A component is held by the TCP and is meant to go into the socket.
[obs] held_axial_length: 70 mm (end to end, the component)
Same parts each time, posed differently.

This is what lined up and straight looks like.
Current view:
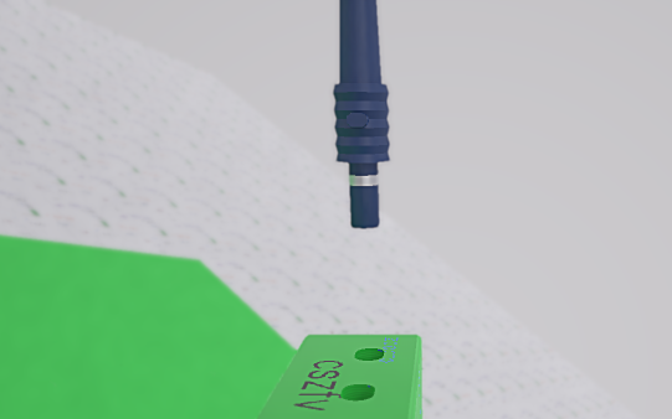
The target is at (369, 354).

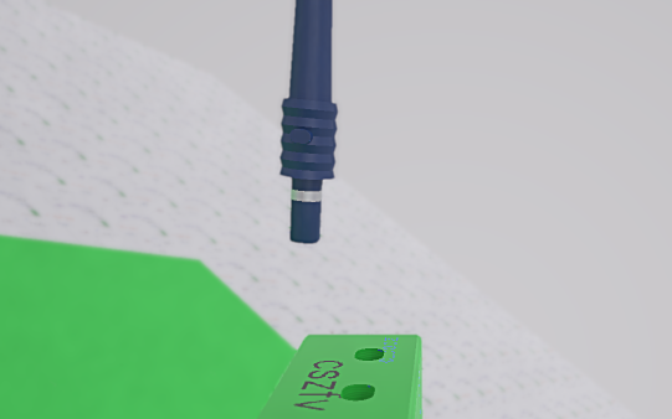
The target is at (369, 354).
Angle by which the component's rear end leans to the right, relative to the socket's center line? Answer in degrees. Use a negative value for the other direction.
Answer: 5

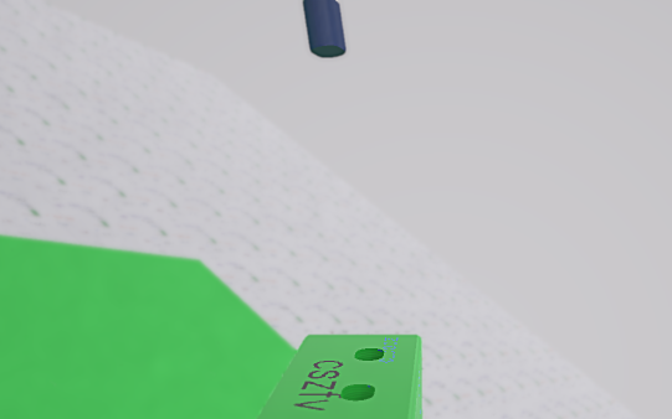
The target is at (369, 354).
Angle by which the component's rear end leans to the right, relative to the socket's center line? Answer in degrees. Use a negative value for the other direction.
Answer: -6
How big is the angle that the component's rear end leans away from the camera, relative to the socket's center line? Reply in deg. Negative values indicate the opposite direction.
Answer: 12
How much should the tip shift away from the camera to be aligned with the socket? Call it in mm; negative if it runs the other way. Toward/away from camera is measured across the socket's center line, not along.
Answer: 5.5

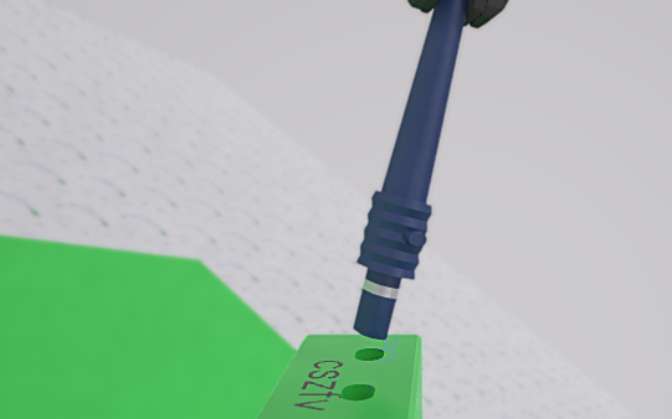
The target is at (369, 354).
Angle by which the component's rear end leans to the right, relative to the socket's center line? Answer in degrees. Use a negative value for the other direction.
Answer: 15
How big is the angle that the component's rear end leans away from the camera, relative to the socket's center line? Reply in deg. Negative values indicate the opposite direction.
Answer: 5
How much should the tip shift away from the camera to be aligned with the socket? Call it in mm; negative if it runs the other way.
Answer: 11.9
